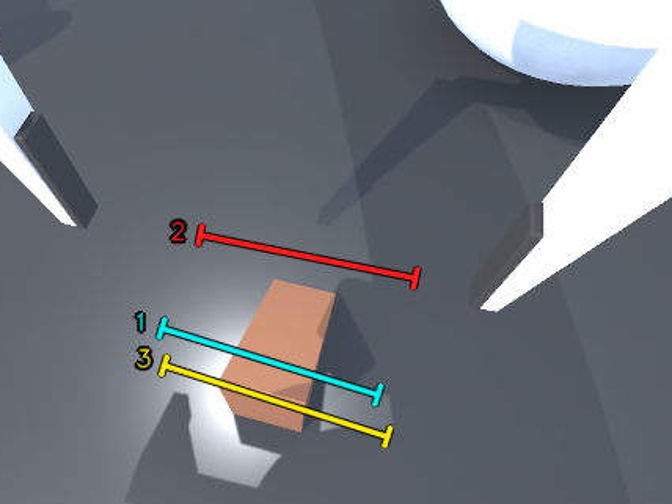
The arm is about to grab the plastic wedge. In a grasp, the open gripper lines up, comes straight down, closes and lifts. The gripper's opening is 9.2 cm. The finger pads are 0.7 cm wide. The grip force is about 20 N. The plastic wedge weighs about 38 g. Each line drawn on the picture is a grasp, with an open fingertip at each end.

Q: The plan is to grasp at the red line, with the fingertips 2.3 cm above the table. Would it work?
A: No
